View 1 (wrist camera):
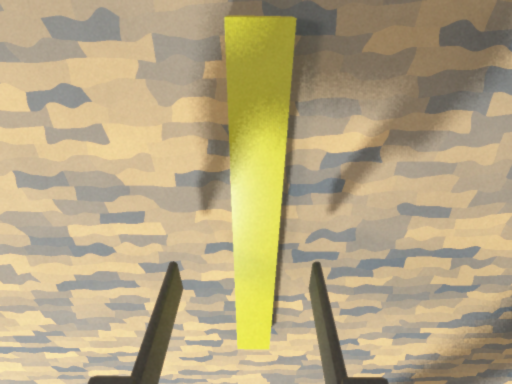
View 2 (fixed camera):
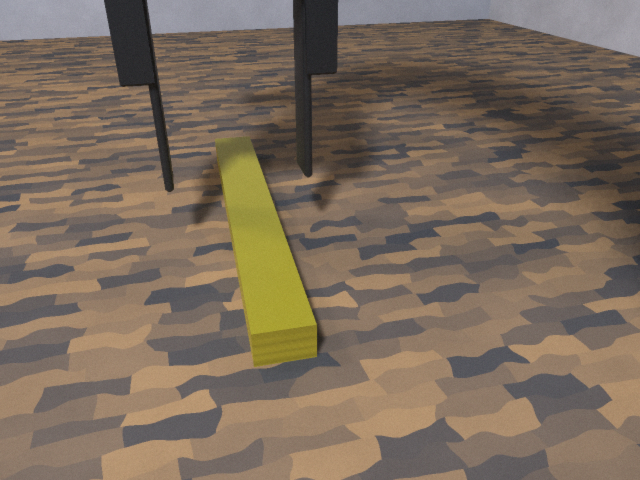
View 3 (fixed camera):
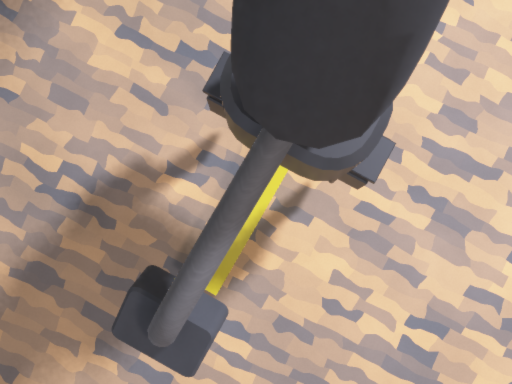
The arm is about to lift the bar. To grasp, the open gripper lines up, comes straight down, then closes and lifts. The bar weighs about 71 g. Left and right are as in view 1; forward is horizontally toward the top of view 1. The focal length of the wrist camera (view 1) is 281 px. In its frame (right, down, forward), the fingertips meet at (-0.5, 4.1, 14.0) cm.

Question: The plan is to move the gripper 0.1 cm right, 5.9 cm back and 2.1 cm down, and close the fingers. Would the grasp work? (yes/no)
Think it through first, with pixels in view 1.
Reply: Open fingertips: (203, 308) and (298, 308)
Their height above the table: 1.1 cm
Way in: clear.
The fingers overlap it by 0.4 cm from their tips.
Width at the pads: 2.3 cm
Once gripped, the pads press on it head-on.
Weight: about 71 g
Center of mass: (255, 237), 6.2 cm horizontally from the middle of where it's gripped
The pads can hold that.
Answer: yes
